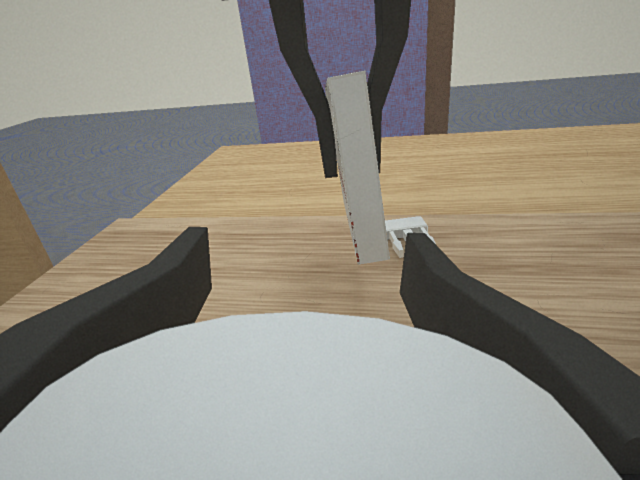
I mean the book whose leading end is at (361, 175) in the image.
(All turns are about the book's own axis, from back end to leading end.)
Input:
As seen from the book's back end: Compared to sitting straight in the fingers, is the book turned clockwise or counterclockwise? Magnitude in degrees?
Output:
5 degrees clockwise

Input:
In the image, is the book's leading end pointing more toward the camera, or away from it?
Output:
toward

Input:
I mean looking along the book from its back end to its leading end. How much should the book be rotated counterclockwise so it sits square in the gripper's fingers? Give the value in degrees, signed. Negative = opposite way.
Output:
5
